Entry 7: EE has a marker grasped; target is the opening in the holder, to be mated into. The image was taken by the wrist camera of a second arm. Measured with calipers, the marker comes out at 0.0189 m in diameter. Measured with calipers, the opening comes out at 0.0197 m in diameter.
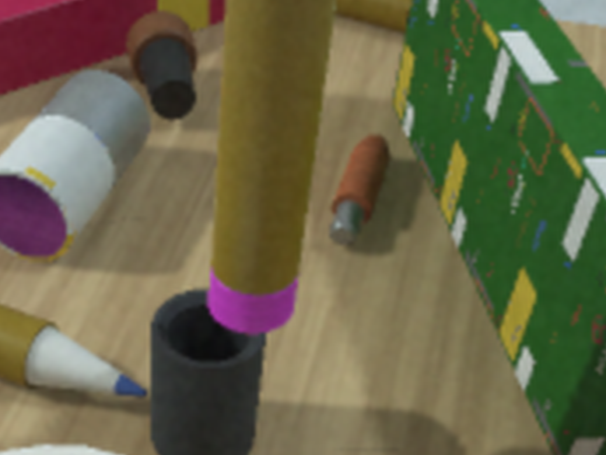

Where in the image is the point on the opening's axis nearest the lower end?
(211, 288)
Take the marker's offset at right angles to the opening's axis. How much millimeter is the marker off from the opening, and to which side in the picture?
9.2 mm to the right
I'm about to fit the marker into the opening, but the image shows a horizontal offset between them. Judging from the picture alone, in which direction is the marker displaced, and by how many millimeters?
Right, 9.2 mm.
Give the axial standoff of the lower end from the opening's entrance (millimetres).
11.9
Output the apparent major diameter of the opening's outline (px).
84
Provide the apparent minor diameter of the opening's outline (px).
57
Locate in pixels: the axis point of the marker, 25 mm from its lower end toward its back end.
(259, 216)
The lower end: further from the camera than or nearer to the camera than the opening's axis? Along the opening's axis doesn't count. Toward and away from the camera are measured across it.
Nearer
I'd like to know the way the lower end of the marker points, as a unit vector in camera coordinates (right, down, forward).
[0.01, 0.70, 0.71]
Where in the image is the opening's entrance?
(208, 326)
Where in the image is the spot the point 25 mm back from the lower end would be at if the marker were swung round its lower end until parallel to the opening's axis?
(259, 216)
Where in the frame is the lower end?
(250, 307)
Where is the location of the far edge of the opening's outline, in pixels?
(211, 298)
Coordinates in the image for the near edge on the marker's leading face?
(249, 333)
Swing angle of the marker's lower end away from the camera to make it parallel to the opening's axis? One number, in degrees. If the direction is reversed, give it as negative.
0.0
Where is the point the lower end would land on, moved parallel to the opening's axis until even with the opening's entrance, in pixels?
(247, 345)
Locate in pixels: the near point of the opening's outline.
(205, 356)
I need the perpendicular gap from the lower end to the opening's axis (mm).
10.7
